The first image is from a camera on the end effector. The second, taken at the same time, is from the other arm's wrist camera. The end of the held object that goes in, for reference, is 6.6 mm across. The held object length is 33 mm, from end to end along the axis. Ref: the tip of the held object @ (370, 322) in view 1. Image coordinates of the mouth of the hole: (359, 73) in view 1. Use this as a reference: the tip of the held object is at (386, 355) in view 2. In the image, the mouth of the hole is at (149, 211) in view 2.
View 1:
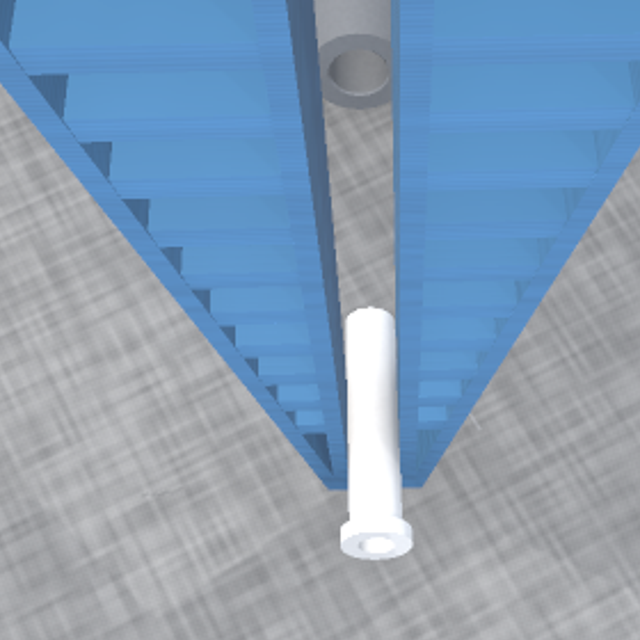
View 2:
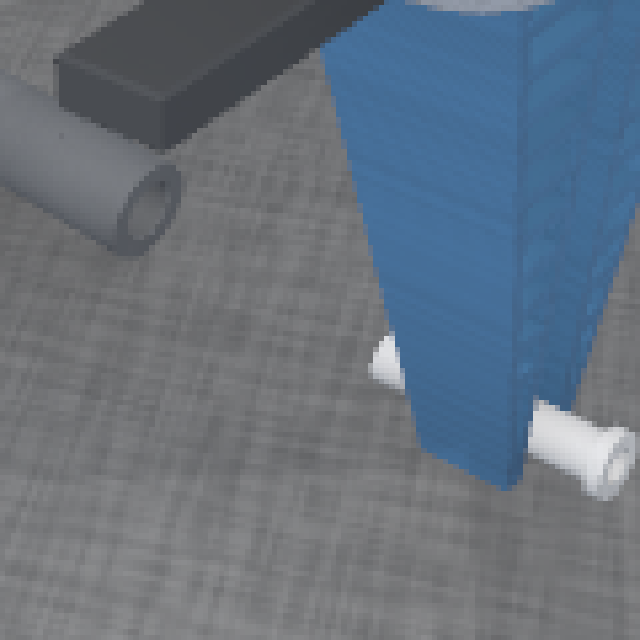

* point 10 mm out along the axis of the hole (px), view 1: (361, 132)
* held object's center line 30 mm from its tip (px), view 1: (375, 525)
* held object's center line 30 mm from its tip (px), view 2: (597, 456)
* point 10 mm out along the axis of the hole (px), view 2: (206, 244)
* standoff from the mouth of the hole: 39.4 mm
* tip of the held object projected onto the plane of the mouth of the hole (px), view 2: (149, 217)
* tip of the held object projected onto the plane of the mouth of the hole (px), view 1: (360, 79)
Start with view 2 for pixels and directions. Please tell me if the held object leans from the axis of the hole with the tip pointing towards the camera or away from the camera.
away
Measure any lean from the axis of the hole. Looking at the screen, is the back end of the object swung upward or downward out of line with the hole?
upward
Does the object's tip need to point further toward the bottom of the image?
No
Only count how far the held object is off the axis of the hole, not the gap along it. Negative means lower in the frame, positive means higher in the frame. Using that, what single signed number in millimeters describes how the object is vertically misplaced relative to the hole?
-0.7 mm
